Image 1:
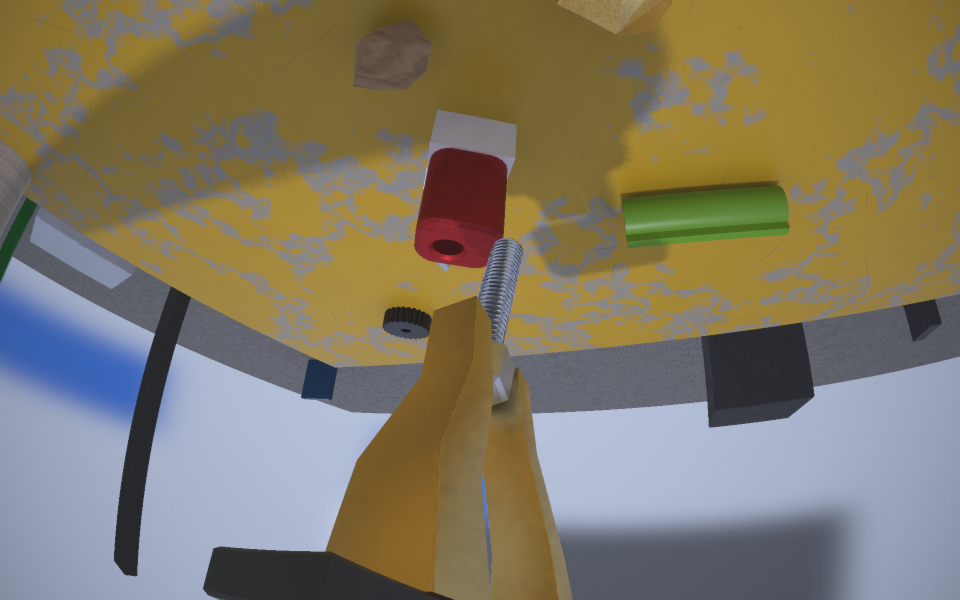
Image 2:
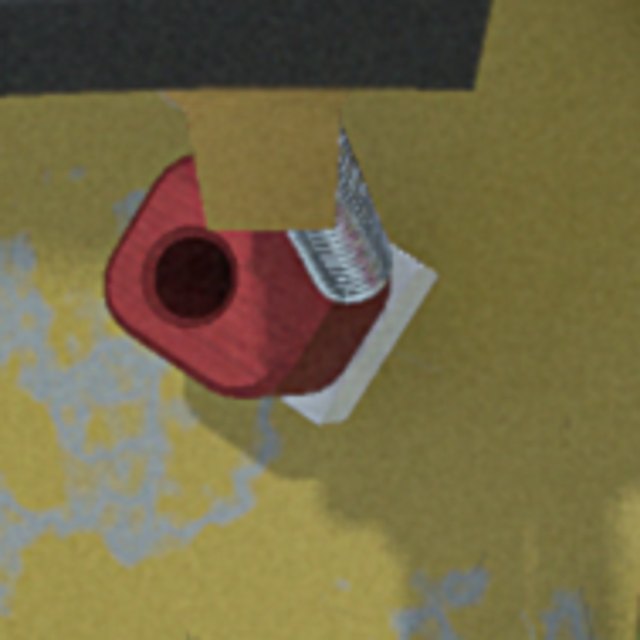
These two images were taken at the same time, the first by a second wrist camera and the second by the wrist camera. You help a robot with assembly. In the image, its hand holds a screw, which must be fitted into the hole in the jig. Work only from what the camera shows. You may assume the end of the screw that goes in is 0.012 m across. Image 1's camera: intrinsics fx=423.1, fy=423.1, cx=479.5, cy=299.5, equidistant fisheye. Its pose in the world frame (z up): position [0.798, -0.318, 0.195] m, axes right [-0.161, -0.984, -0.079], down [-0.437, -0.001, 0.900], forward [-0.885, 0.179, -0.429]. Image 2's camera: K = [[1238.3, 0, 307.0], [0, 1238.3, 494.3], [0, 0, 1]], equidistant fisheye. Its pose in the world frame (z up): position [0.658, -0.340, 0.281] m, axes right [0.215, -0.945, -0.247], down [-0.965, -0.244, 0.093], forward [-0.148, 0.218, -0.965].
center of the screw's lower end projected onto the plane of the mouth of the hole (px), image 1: [508, 239]

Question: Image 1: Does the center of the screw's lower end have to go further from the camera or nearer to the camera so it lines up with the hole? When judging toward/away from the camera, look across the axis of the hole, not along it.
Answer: further
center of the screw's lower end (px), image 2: [353, 265]
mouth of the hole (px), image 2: [189, 276]
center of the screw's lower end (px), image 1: [508, 249]

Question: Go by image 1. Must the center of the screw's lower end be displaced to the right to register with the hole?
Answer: no

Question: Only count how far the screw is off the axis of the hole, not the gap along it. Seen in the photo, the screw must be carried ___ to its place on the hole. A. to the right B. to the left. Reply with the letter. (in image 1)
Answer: B
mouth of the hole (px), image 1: [447, 250]
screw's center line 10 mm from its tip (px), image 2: [338, 233]

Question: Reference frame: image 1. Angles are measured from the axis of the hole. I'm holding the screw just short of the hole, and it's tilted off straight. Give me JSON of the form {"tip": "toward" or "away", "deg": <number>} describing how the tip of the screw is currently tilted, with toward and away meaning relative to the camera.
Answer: {"tip": "away", "deg": 19}

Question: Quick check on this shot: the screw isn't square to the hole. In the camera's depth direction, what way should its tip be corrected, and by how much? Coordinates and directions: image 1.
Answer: Toward the camera, 19°
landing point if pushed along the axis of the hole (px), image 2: [359, 268]
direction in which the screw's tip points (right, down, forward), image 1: [0.21, -0.69, 0.69]
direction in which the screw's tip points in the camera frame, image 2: [0.23, 0.27, 0.94]
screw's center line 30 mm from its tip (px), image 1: [493, 305]
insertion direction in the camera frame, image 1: [0.08, -0.90, 0.43]

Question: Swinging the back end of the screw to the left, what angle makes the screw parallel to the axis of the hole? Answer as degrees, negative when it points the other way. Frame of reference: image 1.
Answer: -9

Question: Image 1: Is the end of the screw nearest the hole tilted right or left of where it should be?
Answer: right
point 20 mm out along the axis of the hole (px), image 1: [441, 294]
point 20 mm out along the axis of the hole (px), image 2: [139, 266]

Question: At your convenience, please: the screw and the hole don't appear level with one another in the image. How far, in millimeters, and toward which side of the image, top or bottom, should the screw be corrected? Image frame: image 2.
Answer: Toward the bottom, 8 mm
